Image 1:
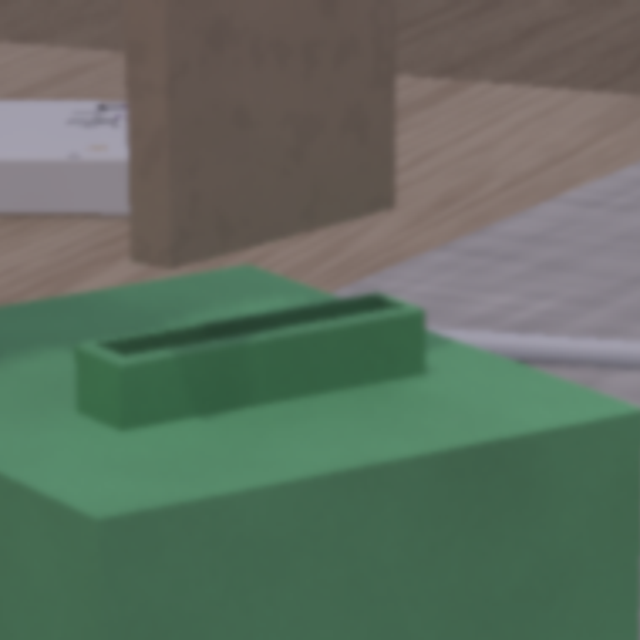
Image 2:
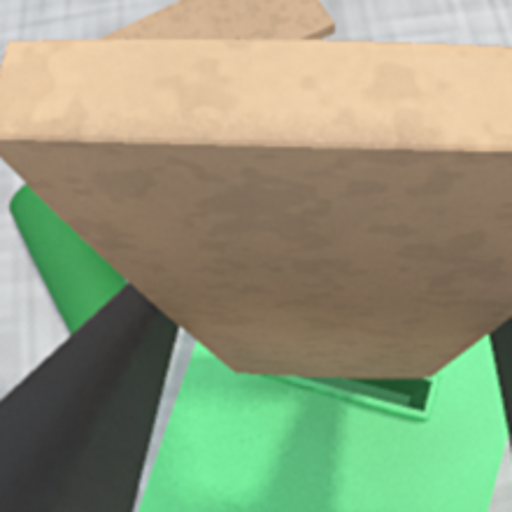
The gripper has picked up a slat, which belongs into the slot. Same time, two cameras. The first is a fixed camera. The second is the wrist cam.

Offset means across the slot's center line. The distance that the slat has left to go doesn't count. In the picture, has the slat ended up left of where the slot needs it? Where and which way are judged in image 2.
Yes
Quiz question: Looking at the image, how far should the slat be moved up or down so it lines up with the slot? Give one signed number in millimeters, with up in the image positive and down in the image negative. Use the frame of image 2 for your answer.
-0.9 mm
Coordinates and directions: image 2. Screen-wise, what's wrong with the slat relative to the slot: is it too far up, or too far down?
It's too far up on the screen.
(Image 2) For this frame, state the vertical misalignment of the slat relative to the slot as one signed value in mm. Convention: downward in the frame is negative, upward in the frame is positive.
+0.9 mm
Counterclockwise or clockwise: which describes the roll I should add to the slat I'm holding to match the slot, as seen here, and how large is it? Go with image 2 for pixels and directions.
Clockwise, 15.1°.
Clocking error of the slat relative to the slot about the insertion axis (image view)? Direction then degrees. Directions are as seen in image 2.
CCW 15.1 deg
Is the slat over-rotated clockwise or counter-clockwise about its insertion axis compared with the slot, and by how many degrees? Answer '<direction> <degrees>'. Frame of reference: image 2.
counter-clockwise 15.1
